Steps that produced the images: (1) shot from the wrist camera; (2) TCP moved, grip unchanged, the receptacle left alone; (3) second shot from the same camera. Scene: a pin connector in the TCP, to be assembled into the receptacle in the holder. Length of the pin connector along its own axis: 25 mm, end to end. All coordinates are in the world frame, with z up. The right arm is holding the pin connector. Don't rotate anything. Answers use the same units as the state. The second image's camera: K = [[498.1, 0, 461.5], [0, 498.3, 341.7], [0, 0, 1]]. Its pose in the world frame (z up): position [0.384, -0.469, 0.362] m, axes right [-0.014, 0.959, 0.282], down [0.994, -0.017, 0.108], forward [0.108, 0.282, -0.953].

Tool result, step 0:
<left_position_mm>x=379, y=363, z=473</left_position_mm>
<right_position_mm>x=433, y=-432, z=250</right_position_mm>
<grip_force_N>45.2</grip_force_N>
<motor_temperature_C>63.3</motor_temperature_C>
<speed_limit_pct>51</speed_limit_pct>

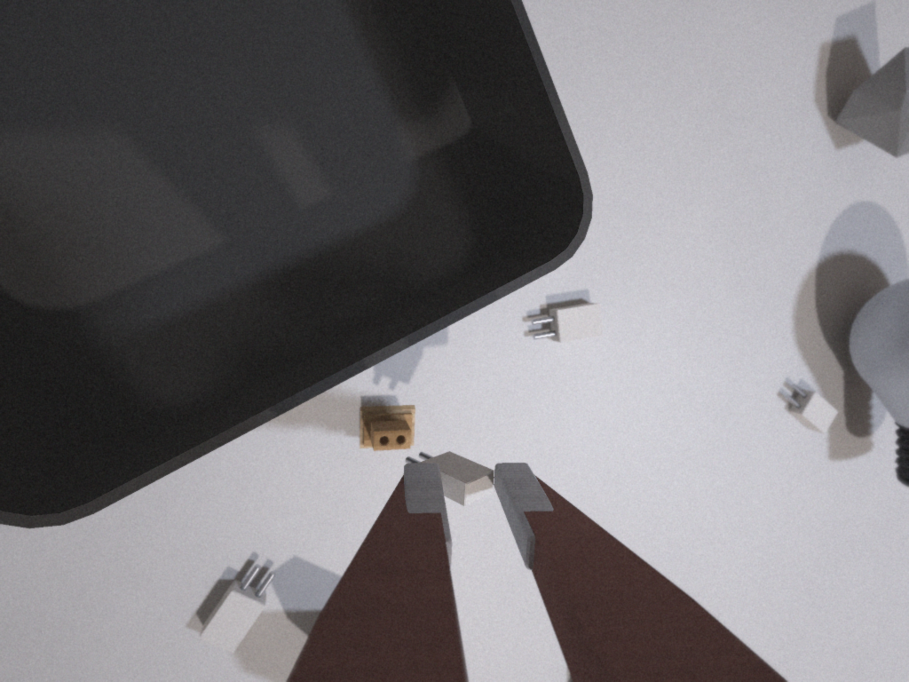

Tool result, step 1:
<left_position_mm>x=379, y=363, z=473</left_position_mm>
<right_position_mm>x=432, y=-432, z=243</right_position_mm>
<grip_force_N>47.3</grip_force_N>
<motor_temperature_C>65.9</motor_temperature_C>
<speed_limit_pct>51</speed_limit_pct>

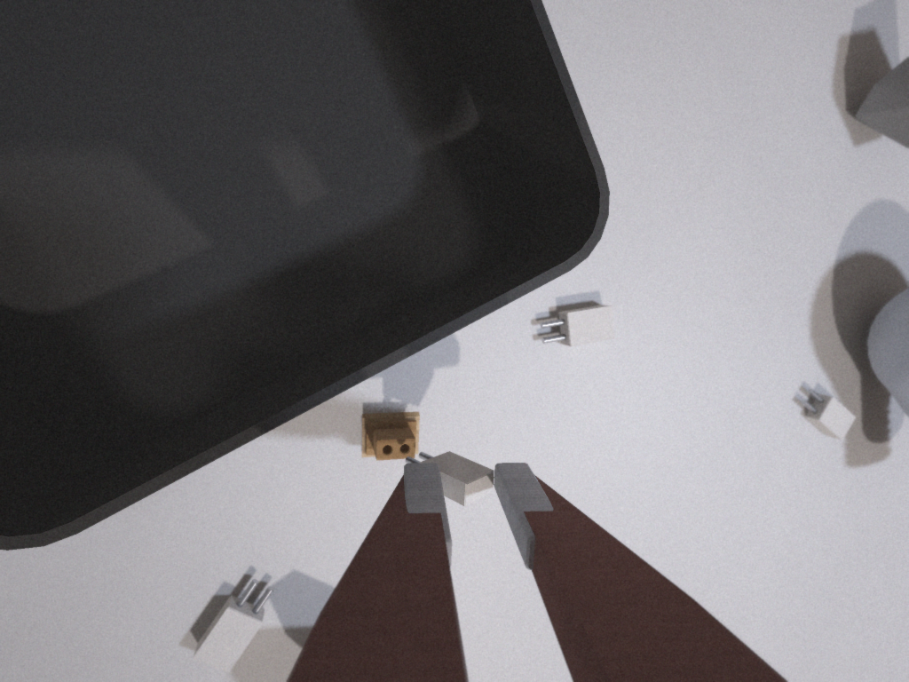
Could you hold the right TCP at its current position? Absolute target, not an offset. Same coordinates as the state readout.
x=432, y=-432, z=243
